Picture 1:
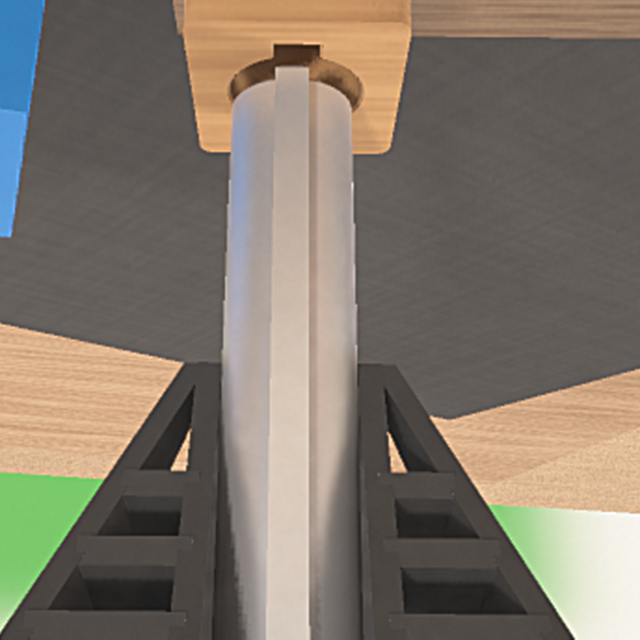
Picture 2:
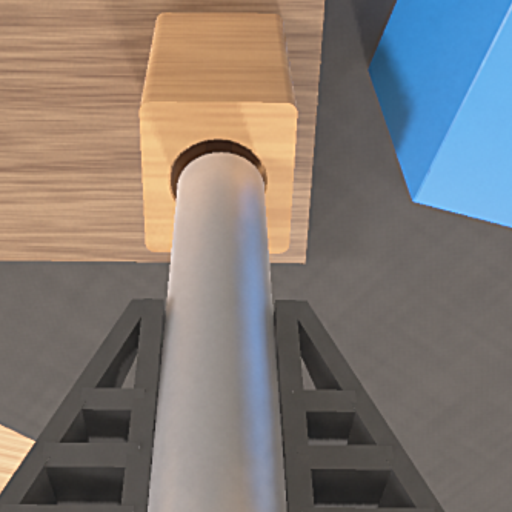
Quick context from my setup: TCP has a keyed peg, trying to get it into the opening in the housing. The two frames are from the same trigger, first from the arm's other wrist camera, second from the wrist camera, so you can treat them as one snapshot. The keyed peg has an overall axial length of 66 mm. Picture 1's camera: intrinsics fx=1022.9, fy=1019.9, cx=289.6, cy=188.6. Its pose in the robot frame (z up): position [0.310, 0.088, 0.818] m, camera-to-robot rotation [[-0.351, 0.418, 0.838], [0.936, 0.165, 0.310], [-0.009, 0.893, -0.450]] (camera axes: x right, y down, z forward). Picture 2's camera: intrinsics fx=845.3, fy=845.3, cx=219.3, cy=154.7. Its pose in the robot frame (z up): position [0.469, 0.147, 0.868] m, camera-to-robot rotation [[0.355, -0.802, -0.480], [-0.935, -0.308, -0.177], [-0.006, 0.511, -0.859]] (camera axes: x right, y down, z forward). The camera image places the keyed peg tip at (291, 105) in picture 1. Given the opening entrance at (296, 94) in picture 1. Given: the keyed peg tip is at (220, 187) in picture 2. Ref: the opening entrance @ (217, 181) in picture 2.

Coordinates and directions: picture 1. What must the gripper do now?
It's lined up and straight, so slide it straight in.
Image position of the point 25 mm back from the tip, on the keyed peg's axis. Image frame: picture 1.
(290, 315)
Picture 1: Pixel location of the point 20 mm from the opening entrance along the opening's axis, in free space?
(294, 256)
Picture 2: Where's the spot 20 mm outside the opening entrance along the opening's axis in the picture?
(216, 260)
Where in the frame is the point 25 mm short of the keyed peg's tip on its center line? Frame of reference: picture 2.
(219, 292)
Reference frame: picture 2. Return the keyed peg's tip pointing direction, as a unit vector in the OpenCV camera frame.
[0.01, -0.51, 0.86]
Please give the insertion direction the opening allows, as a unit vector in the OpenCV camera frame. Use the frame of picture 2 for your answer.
[0.01, -0.51, 0.86]
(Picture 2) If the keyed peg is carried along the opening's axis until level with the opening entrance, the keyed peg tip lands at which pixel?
(220, 181)
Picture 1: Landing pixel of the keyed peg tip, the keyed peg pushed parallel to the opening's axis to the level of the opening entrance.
(291, 93)
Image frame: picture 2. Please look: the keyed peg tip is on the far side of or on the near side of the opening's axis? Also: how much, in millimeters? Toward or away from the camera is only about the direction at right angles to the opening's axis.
0.1 mm to the far side
